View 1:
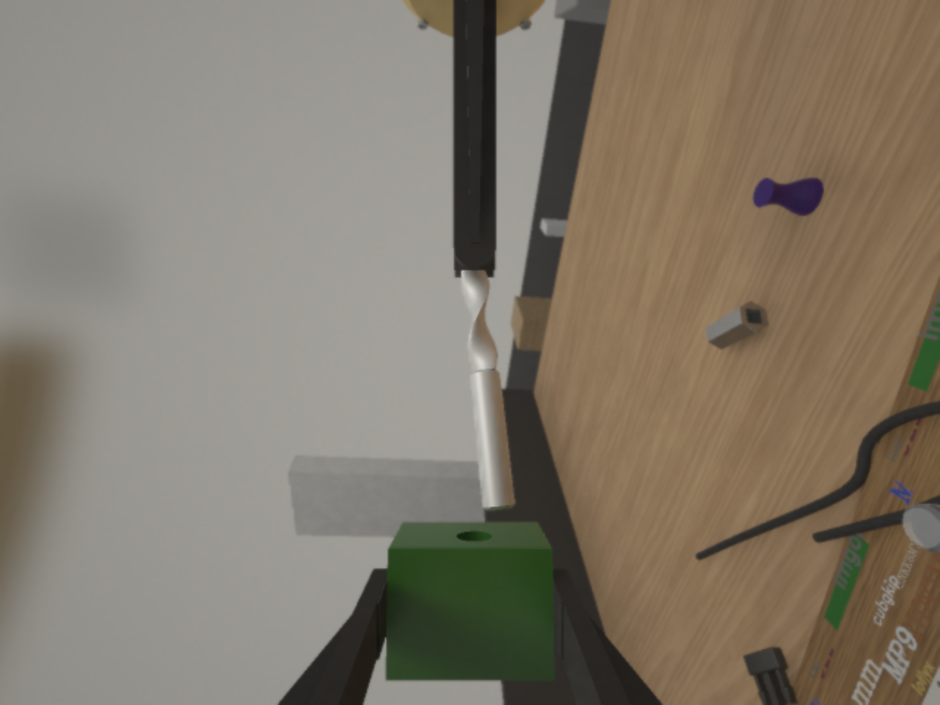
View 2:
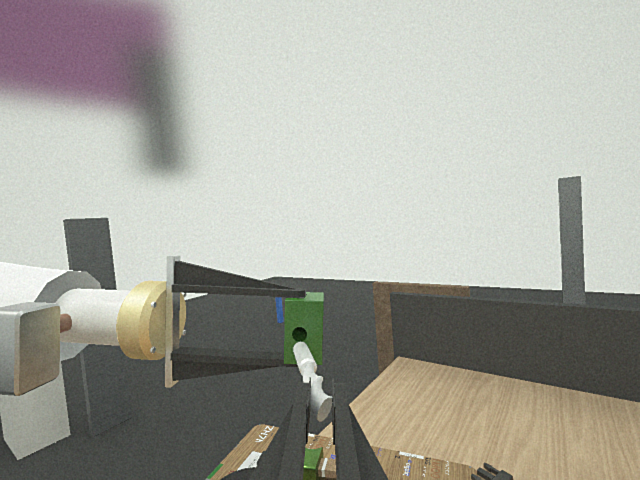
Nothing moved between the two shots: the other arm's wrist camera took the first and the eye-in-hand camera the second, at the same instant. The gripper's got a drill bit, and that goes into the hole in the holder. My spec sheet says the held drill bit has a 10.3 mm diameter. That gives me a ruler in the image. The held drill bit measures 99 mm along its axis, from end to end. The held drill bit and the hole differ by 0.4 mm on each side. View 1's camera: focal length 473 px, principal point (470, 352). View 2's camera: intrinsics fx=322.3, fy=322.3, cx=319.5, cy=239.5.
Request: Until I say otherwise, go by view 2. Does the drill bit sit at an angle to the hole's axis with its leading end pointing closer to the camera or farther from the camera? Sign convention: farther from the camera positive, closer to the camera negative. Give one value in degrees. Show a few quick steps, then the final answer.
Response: Leading end at (300, 348)
50 mm back along its center line: (309, 371)
If it were straight, that would be at (293, 380)
The difference has a component of 11.5 px closer to the camera
At about 1.78 px/mm, that's 11.5 / 1.78 = 6.5 mm
Its tail end leans asin(6.5 / 50) = 7° that way, so its leading end points farther from the camera
Answer: 7
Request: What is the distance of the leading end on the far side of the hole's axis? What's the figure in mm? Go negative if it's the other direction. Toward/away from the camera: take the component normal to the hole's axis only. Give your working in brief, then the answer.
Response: View 2: leading end at (300, 348), hole at (299, 334)
View 1: leading end at (499, 508), hole at (474, 536)
Let g be the gap along the axis, d the offset away from view 2's camera, and s the offset to the right in view 2
s ≈ 3.0 mm
In view 2 it looks 9.4 mm out along the axis: 0.3 g + 0.95 d - 0.02 s = 9.4
In view 1 it looks 8.0 mm out along the axis: 0.96 g - 0.05 d + 0.27 s = 8.0
Solving: g = 7.9 mm, d = 7.5 mm
Answer: 7.5
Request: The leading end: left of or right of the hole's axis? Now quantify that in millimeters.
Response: Right, 3.0 mm
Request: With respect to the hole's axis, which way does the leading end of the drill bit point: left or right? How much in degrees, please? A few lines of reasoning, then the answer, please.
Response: Leading end at (300, 348)
50 mm back along its center line: (309, 371)
If it were straight, that would be at (293, 380)
The difference has a component of 13.4 px right
At about 1.8 px/mm, that's 13.4 / 1.8 = 7.4 mm
Its tail end leans asin(7.4 / 50) = 9° that way, so its leading end points left
Answer: Left, 9°
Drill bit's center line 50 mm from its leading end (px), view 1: (482, 356)
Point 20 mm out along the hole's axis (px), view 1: (474, 470)
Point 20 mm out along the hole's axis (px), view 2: (297, 343)
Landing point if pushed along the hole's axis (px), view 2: (301, 345)
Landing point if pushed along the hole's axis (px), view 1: (499, 534)
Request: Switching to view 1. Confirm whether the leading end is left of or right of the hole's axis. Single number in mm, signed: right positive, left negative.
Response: 7.8
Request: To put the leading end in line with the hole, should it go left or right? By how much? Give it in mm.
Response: Left, 7.8 mm
